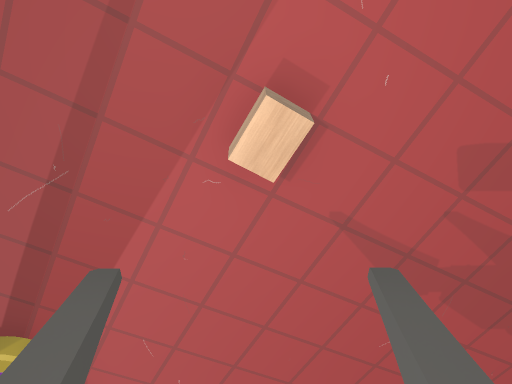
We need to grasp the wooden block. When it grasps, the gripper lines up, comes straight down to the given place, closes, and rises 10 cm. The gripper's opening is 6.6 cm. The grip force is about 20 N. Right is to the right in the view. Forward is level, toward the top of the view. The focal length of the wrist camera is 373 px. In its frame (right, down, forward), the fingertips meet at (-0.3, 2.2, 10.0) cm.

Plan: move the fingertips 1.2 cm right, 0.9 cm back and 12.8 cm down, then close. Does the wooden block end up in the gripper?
Yes

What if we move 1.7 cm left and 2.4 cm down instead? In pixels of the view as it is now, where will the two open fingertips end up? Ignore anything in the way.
(90, 222) and (296, 222)

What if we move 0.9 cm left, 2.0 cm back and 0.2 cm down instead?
(105, 319) and (327, 317)

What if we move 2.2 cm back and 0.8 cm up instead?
(126, 354) and (365, 352)
